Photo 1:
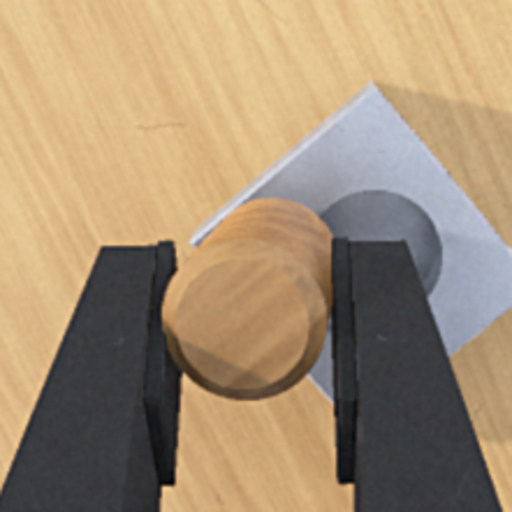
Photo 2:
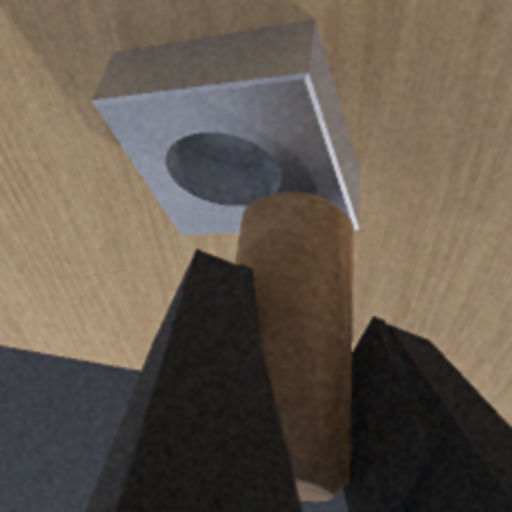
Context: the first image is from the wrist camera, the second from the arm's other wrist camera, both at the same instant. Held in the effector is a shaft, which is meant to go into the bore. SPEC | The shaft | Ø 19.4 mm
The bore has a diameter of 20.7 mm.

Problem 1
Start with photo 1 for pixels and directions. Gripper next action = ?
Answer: Swing the shaft's back end 2 degrees right, pivoting on its leading end. Shift the shaft 15.0 mm right. Then slide it straight in.
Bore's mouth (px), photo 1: [374, 257]
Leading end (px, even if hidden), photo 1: [273, 260]
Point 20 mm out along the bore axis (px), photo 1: [379, 288]
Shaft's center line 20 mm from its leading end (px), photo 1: [260, 287]
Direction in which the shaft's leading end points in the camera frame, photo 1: [0.09, -0.20, 0.98]
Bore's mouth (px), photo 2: [222, 171]
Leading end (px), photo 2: [297, 216]
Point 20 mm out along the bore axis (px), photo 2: [199, 273]
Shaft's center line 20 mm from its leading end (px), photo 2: [288, 327]
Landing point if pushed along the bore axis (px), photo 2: [299, 201]
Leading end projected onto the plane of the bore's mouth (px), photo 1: [274, 256]

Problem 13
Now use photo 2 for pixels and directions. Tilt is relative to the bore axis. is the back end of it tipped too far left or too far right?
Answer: right

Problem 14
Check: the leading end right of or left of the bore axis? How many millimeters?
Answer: 14.2 mm right

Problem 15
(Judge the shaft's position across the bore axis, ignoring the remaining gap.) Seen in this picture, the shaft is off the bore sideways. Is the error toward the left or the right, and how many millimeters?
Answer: Toward the right, 14.2 mm
